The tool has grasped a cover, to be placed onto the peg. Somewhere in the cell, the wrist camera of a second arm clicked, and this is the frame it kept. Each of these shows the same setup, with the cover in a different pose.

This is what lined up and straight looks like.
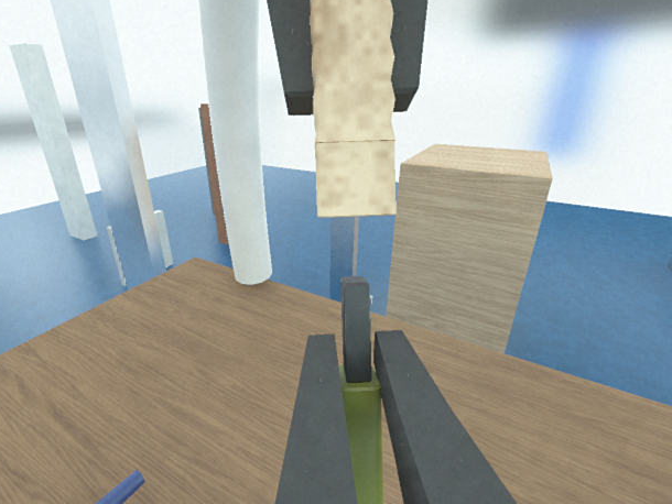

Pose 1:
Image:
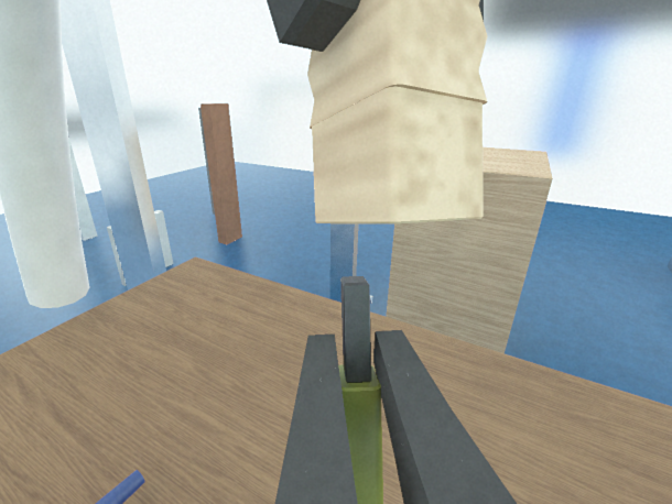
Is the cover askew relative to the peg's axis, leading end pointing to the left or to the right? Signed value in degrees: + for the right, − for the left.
0

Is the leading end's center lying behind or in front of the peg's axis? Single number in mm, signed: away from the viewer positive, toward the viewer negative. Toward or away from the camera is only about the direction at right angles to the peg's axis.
-33

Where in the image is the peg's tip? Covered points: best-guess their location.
(354, 279)

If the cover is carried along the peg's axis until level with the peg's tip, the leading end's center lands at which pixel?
(394, 316)

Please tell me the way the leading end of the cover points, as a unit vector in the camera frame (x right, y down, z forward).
[0.04, 1.00, 0.07]

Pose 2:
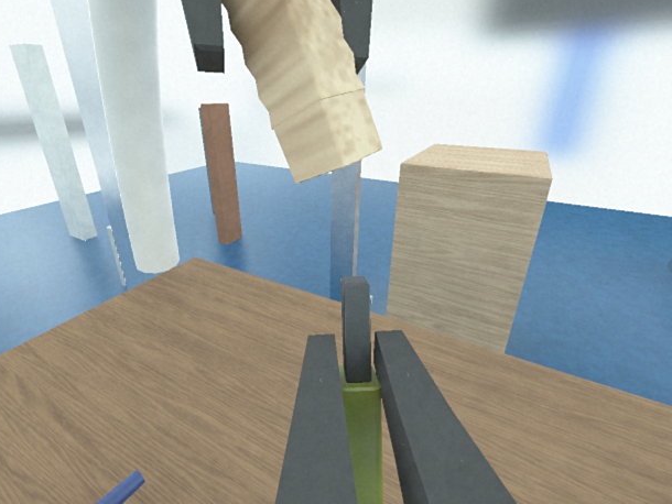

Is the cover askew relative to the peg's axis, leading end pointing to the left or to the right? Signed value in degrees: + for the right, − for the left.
19

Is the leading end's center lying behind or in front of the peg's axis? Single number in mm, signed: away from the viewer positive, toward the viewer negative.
11

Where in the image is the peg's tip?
(354, 279)

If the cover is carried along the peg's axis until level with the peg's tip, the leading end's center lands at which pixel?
(341, 272)

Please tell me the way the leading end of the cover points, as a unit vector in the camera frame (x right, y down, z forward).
[0.37, 0.90, 0.22]

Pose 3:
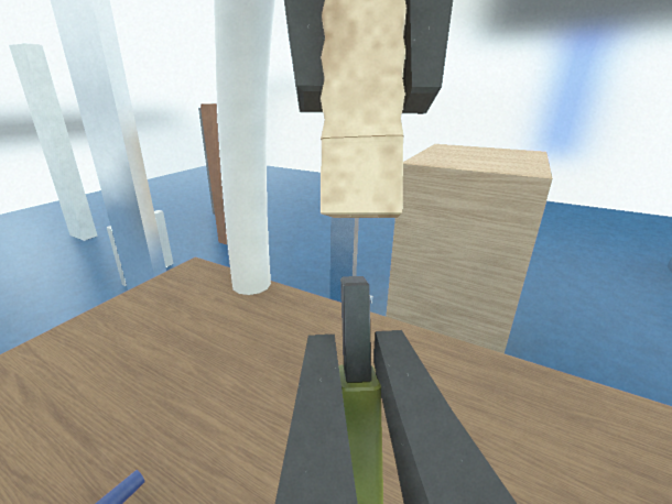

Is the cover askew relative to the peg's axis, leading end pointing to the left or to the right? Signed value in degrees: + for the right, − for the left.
-2

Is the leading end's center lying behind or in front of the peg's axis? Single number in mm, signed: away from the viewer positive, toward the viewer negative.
-3

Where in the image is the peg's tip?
(354, 279)

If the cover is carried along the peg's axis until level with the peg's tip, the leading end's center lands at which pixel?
(364, 281)

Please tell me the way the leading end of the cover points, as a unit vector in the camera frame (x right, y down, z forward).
[-0.01, 1.00, 0.02]

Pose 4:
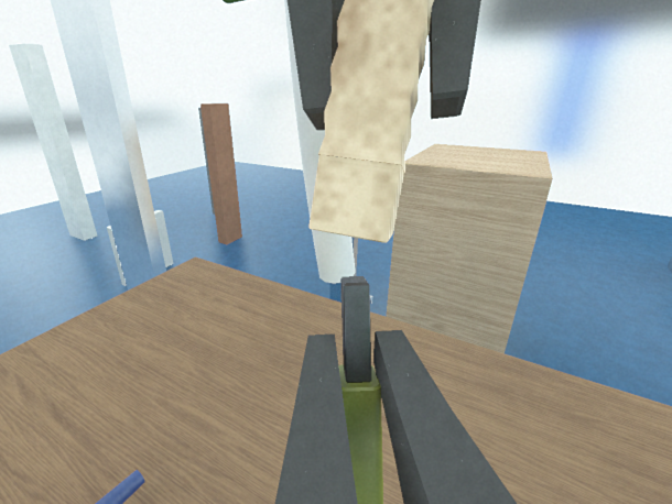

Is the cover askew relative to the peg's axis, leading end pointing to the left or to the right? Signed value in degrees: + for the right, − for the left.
-11

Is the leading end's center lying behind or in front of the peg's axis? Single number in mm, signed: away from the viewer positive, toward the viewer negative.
-3

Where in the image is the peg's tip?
(354, 279)

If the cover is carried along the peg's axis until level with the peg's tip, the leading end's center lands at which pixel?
(355, 281)

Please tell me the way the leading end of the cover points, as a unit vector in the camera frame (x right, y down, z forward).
[-0.15, 0.98, 0.16]

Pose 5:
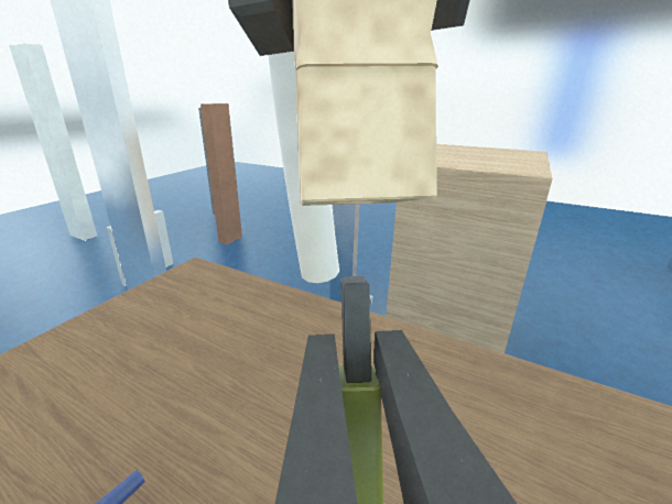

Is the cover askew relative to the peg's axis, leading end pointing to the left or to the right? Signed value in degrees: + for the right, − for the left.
0

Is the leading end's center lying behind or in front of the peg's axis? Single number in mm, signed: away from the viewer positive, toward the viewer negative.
-34

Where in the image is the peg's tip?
(354, 279)

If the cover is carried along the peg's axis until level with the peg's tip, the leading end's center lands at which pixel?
(360, 318)

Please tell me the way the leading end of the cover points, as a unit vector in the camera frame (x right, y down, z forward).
[0.03, 1.00, 0.08]
